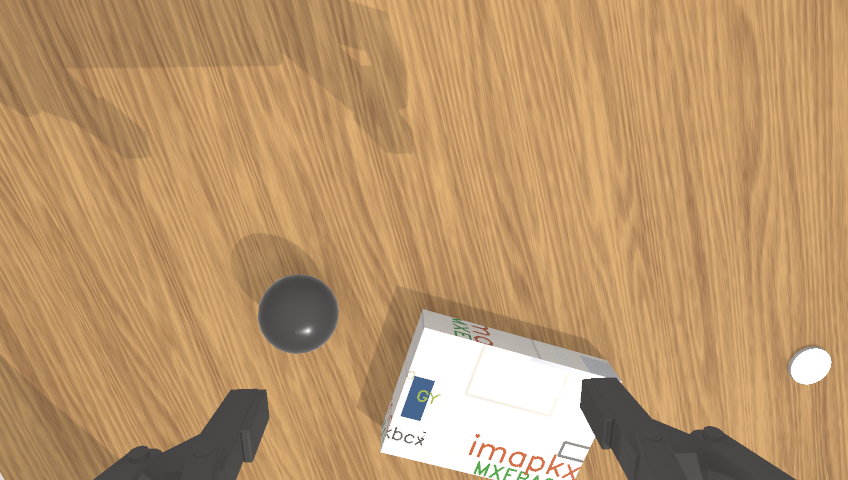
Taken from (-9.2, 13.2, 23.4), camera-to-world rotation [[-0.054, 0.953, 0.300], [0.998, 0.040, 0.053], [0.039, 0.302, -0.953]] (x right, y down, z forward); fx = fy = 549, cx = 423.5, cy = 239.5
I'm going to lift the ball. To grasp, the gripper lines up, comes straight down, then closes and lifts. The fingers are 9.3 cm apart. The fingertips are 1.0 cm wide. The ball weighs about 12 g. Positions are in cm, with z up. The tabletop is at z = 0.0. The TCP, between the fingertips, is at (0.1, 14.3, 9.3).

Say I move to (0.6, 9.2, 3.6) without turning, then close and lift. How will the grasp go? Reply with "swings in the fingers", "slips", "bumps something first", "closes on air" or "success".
closes on air

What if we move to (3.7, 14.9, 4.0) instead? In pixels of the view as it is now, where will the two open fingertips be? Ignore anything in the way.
(315, 404) and (542, 397)

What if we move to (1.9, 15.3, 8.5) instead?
(306, 438) and (594, 428)

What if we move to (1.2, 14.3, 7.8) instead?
(279, 405) and (561, 396)

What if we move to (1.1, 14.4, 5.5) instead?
(294, 365) and (547, 357)
